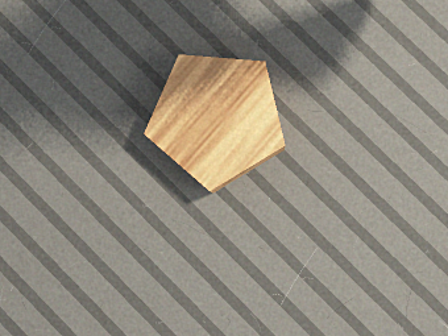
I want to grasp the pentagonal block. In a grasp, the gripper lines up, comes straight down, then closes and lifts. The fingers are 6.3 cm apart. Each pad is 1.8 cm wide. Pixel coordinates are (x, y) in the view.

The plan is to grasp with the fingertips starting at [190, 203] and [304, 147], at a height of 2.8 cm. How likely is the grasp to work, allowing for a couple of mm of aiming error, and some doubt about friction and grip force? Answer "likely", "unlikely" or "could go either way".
unlikely
